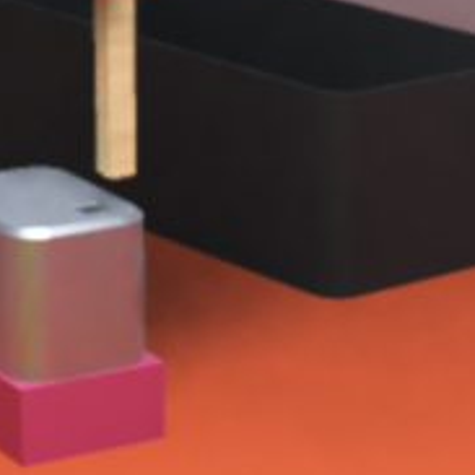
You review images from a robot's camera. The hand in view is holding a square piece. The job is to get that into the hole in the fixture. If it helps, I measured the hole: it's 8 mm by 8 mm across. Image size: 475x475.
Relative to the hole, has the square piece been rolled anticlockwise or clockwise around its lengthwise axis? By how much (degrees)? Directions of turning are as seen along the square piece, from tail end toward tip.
Unclear from this view: somewhere between 22.0° clockwise and 21.0° anticlockwise. A closer look or another angle would help.
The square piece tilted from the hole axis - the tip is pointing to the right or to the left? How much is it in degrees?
0.0°
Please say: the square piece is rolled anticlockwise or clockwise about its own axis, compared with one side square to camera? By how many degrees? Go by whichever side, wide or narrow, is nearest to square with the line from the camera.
Hard to tell from this view: somewhere between 3.0° anticlockwise and 47.0° anticlockwise. A closer look or another angle would help.
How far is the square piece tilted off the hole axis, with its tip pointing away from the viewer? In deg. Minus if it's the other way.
0.0
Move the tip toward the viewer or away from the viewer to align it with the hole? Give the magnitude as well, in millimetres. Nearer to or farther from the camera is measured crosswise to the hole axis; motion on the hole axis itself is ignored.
Can't tell exactly from this view: somewhere between 4 mm toward and 7 mm away. A closer look or another angle would help.
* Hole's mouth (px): (92, 208)
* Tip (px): (116, 174)
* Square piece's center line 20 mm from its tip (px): (115, 99)
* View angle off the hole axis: 73.9°
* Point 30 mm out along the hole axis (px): (90, 97)
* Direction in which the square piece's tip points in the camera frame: [-0.02, 0.91, 0.40]
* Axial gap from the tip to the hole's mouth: 9 mm
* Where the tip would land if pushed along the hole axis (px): (117, 207)
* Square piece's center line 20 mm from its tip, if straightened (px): (115, 99)
